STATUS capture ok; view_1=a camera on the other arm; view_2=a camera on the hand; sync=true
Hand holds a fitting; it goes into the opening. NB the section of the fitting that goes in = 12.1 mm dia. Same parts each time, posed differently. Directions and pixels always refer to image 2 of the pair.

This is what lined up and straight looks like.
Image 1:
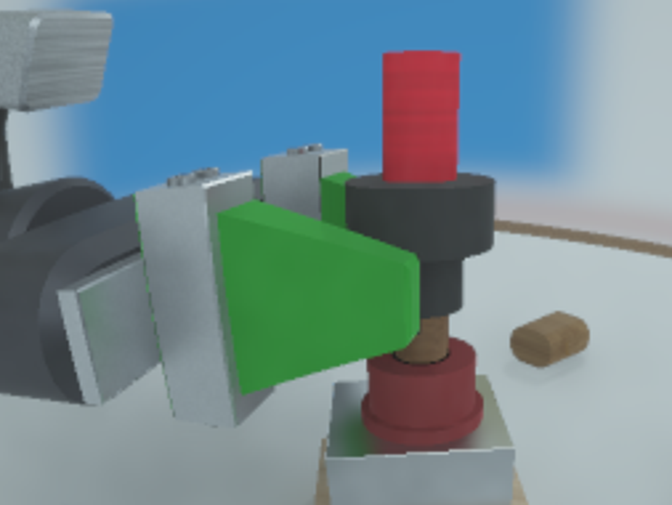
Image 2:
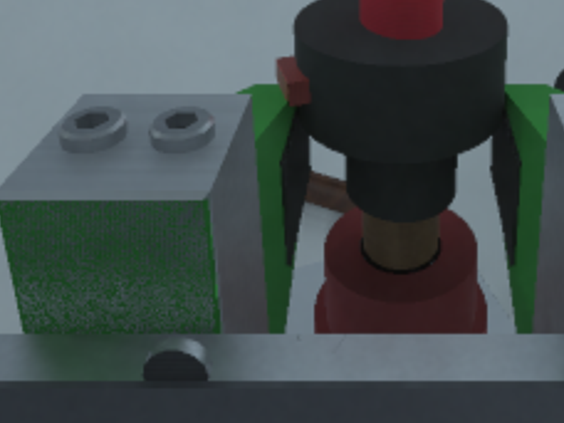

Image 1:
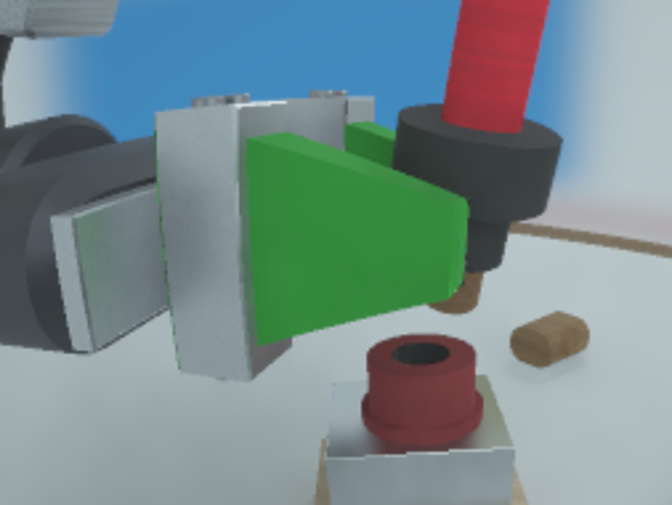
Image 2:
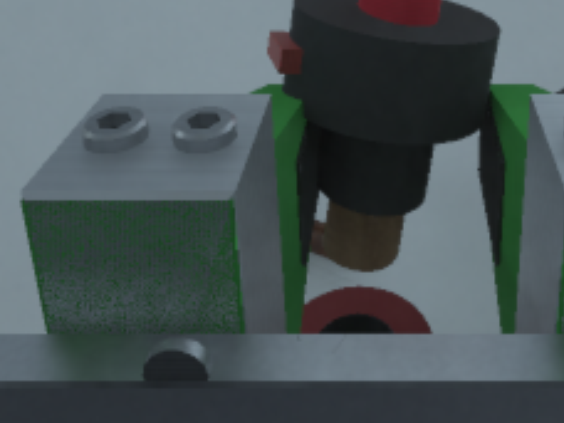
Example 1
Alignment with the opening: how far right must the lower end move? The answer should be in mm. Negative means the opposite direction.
-1.2
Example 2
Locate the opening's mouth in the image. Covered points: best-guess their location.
[355, 348]

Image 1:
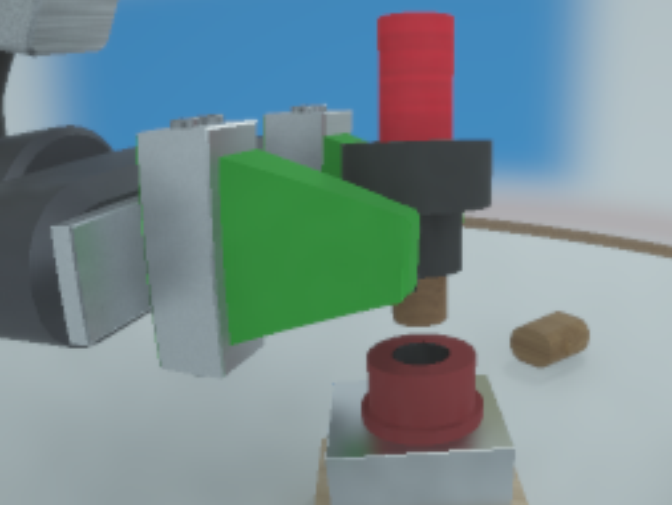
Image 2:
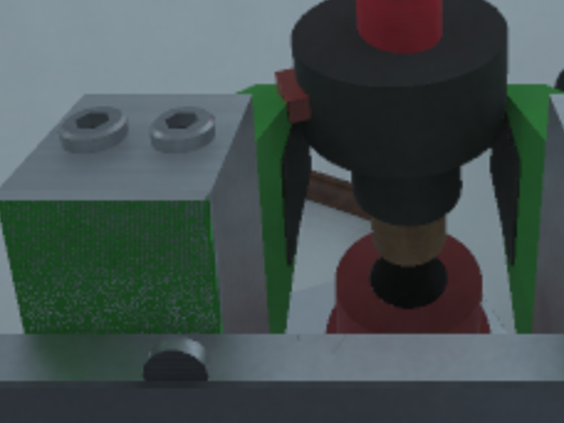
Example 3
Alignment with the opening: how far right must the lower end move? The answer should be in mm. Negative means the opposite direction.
-0.1
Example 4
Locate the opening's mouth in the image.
[408, 276]

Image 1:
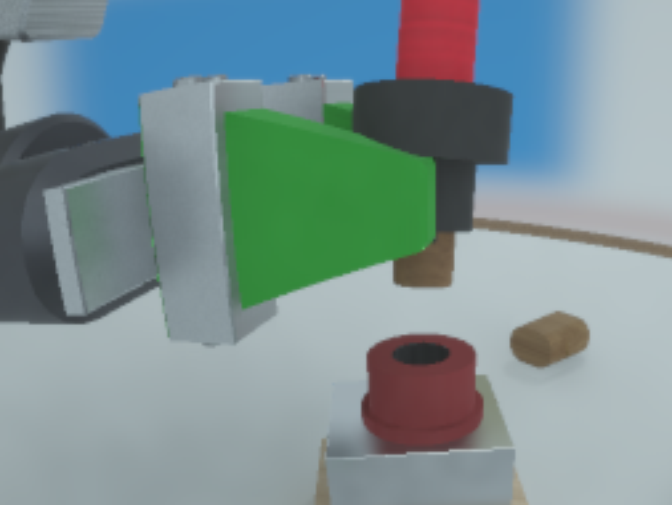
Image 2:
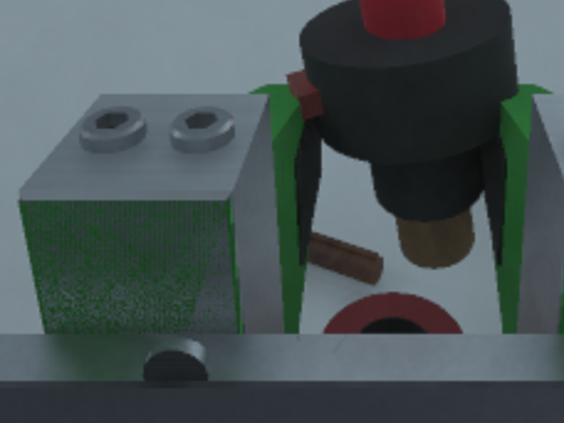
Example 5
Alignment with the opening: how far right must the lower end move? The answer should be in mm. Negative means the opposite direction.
-7.2
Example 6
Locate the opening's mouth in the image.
[392, 348]

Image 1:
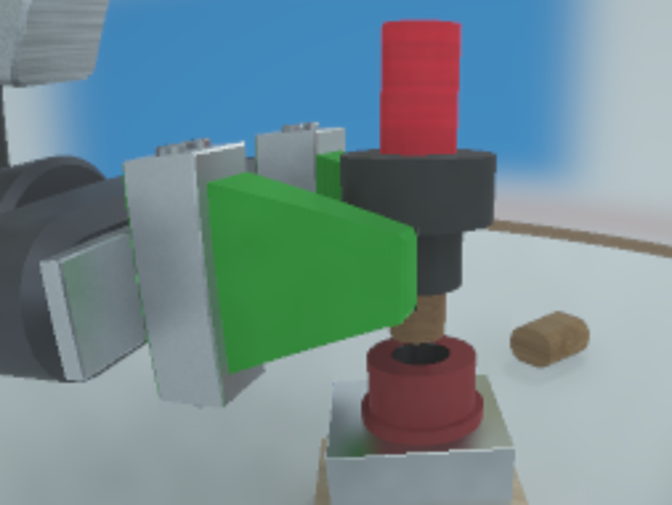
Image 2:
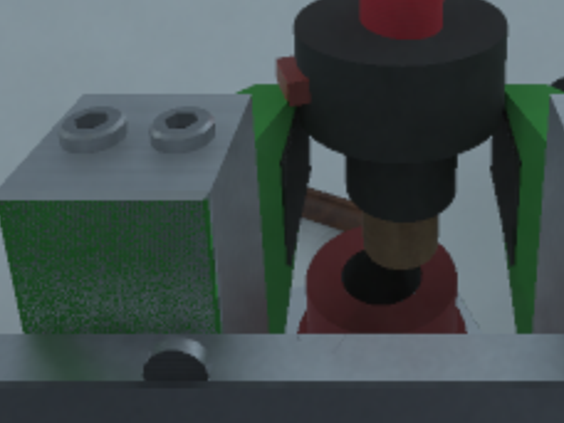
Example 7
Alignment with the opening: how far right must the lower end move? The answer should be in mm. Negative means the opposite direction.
-3.1
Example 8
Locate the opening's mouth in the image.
[381, 274]

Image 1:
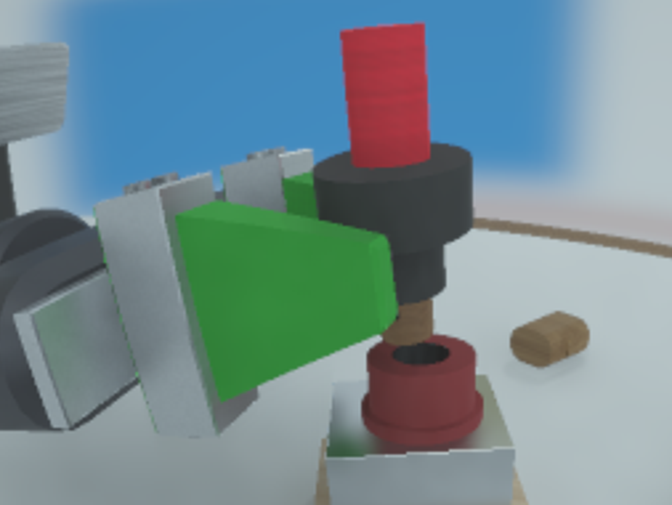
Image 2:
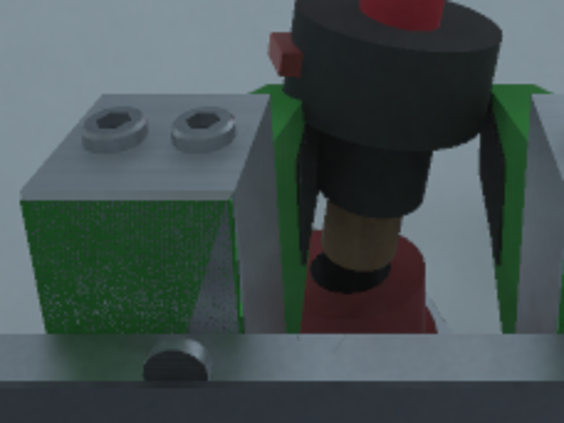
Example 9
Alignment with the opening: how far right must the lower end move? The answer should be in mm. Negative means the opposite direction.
-1.3
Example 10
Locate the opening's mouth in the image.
[350, 267]
